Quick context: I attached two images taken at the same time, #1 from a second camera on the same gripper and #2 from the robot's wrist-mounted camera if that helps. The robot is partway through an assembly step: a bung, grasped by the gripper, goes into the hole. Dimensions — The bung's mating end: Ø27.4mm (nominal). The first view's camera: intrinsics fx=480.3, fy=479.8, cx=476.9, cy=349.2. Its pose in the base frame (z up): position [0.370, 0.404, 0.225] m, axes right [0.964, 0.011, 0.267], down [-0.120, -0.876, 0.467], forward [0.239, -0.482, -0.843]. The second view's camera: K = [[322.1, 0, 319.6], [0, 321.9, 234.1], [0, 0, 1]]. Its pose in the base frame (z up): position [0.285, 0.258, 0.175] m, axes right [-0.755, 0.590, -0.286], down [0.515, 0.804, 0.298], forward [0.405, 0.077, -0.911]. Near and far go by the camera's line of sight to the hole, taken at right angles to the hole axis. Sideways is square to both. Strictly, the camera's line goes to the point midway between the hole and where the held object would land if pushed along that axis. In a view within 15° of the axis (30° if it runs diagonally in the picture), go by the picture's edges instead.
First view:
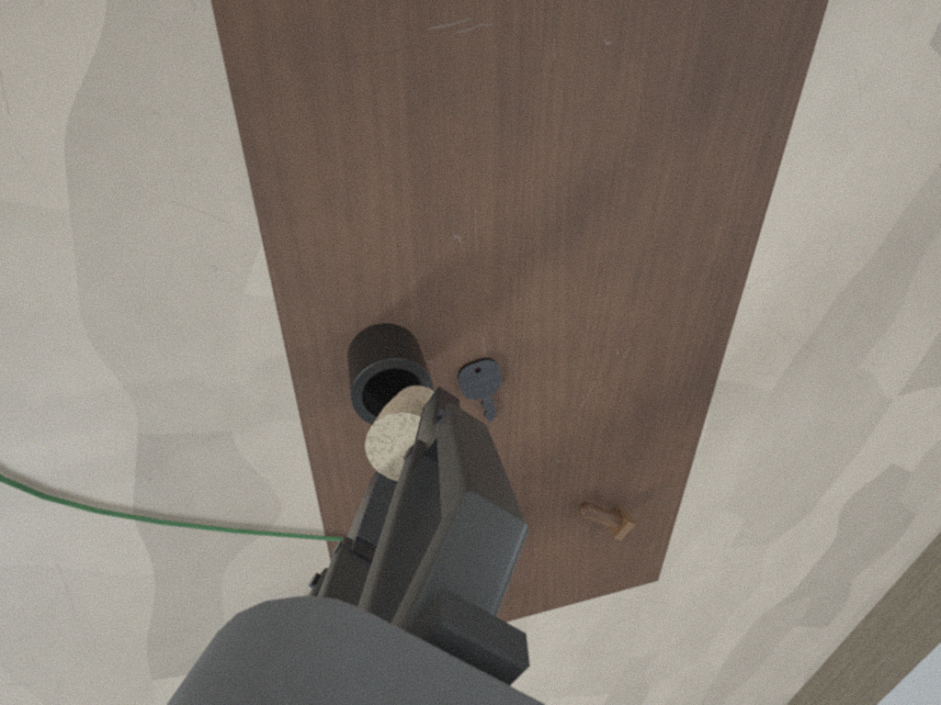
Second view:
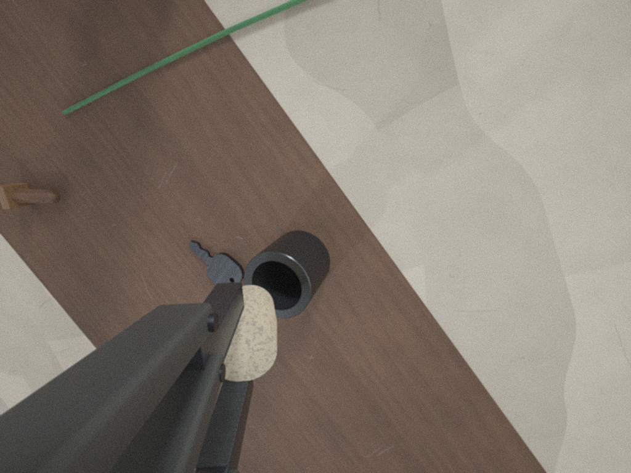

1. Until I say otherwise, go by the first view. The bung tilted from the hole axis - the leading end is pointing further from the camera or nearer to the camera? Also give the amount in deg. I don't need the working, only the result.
Further, 14.5°
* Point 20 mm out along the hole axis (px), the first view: x=398, y=420
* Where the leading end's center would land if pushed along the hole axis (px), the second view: x=262, y=293
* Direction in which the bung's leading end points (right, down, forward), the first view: [0.04, -0.29, 0.95]
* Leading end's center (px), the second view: x=251, y=305
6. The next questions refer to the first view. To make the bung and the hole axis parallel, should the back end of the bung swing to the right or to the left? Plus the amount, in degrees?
Right, 15.5°
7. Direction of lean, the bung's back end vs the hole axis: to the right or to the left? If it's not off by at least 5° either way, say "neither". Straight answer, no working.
Left
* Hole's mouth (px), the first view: x=393, y=394
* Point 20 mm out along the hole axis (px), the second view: x=258, y=305
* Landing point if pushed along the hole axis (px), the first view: x=413, y=393
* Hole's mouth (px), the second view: x=276, y=286
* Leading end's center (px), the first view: x=418, y=409
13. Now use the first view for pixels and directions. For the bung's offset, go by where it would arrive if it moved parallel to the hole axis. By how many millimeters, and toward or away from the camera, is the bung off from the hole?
2.0 mm away from the camera.
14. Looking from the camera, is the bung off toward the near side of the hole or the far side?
Far side
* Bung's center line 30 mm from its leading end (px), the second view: x=241, y=342
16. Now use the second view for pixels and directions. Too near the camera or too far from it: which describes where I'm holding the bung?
Too far from it.
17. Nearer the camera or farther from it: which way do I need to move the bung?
Nearer the camera.
